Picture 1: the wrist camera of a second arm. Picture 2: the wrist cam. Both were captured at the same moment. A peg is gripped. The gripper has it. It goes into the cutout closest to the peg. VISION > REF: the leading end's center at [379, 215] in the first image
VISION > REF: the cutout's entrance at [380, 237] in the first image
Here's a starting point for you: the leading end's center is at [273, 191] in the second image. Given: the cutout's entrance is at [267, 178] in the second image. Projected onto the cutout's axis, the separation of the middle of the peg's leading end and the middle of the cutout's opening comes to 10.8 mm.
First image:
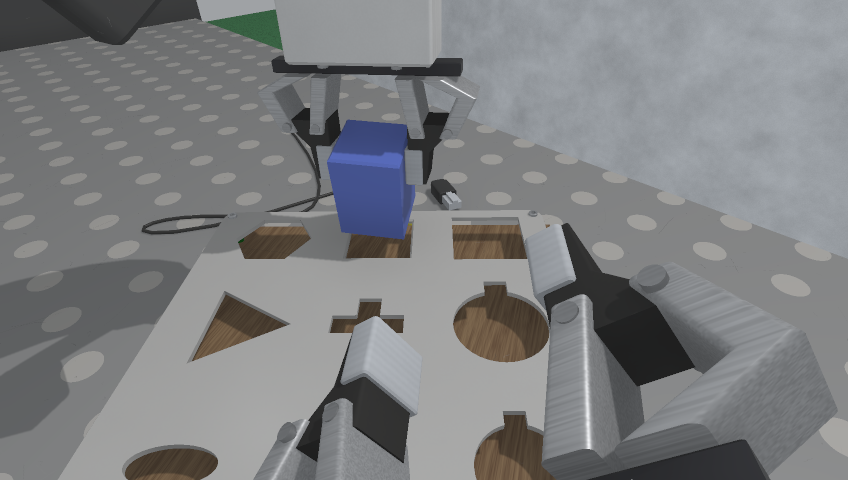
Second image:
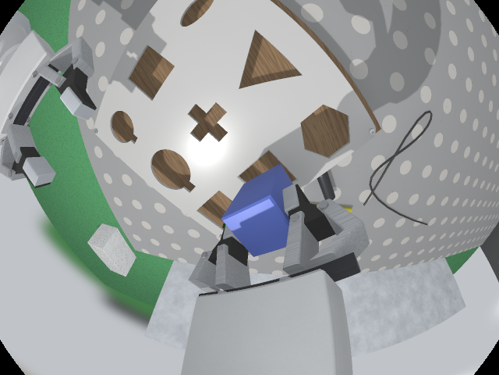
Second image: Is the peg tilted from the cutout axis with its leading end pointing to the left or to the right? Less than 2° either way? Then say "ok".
Right

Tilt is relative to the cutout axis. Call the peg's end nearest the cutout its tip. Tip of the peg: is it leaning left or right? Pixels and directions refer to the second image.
Right.

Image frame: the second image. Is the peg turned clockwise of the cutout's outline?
Yes.

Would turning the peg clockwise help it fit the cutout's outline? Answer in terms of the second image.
No.

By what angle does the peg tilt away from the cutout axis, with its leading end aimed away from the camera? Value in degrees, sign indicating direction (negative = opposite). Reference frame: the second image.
+8

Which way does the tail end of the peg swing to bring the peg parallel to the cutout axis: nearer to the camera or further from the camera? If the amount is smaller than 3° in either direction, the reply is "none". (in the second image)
Further

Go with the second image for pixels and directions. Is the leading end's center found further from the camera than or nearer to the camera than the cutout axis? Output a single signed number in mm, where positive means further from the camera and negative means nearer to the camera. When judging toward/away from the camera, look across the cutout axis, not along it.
+5

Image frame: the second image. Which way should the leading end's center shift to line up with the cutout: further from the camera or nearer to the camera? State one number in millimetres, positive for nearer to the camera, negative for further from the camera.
+5
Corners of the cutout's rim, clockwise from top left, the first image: [353, 220], [412, 220], [409, 256], [344, 257]
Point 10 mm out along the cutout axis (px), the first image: [378, 223]
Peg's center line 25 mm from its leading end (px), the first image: [376, 182]
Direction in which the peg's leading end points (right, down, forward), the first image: [0.01, 0.67, 0.74]
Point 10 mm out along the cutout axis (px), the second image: [267, 184]
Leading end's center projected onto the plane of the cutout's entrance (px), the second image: [273, 183]
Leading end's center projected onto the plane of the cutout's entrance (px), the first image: [381, 230]

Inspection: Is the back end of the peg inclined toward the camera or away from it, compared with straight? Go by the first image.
The back end is inclined 11° toward the camera.

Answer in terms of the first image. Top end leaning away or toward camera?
toward
